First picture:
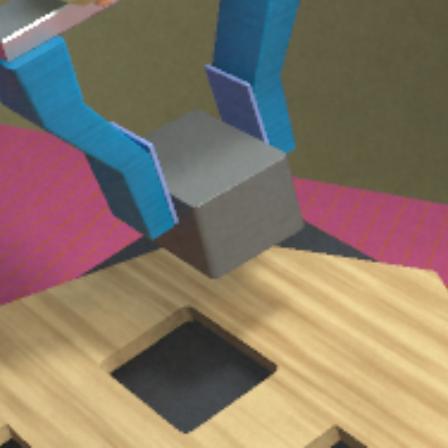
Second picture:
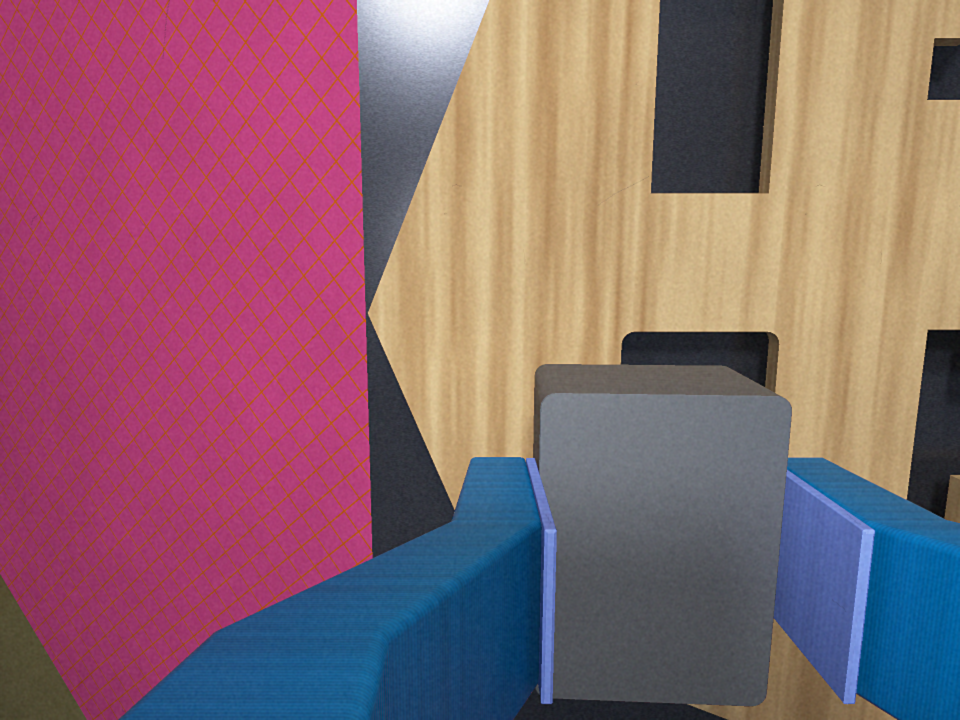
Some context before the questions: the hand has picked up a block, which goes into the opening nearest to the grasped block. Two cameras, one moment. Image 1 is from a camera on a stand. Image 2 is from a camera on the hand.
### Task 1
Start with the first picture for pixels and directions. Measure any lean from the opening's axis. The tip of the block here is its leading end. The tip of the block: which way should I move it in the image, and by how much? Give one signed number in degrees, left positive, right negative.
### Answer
-3°

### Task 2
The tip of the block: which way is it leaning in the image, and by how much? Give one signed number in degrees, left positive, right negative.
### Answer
3°

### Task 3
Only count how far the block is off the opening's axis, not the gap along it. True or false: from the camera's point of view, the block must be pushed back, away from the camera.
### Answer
False

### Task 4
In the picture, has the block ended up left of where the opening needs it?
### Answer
No

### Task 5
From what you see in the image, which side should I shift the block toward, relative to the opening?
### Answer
The left

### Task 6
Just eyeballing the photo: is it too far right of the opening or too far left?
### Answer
It's too far right.
